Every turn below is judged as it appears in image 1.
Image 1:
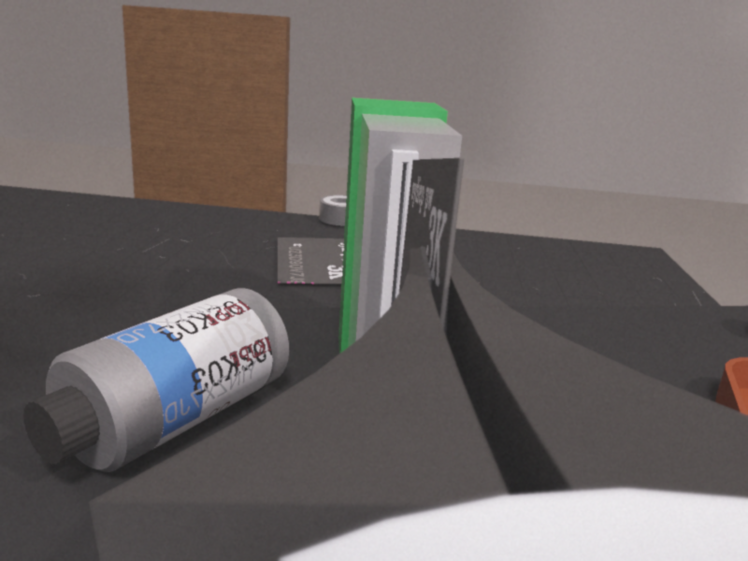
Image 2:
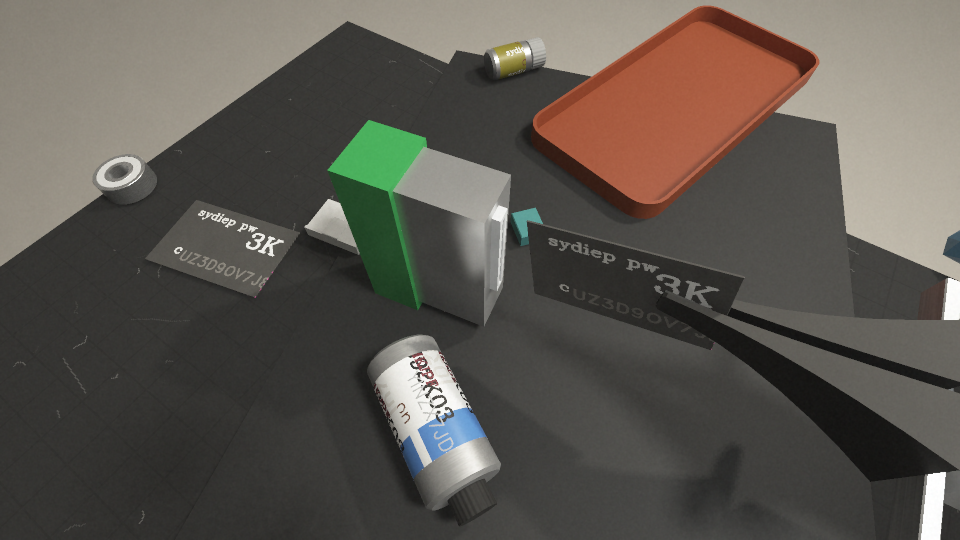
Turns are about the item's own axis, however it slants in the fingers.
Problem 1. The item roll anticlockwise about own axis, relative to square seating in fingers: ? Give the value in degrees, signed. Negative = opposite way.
-5.3
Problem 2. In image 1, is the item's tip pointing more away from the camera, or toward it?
away
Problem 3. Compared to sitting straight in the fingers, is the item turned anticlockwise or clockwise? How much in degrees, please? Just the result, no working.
clockwise, 5.3°
